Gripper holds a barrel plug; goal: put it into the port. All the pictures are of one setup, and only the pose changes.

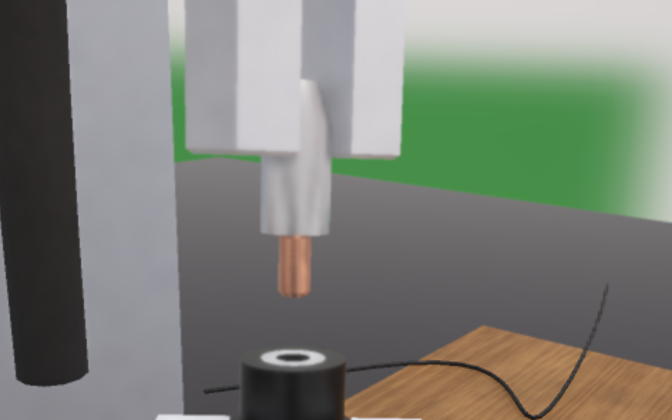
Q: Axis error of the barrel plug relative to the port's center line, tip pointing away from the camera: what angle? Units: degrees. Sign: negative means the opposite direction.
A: 0

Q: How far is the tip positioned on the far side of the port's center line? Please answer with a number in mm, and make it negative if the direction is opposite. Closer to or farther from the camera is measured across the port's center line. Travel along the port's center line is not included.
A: 0.0

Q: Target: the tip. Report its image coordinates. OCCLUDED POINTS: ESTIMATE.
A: (294, 295)

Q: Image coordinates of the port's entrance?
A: (293, 357)

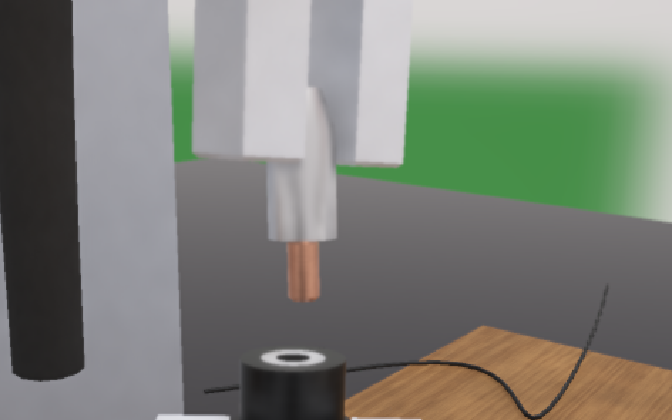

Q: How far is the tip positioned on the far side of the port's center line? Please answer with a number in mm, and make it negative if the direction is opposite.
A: 1.4

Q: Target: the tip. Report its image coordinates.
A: (304, 300)

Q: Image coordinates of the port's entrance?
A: (293, 357)
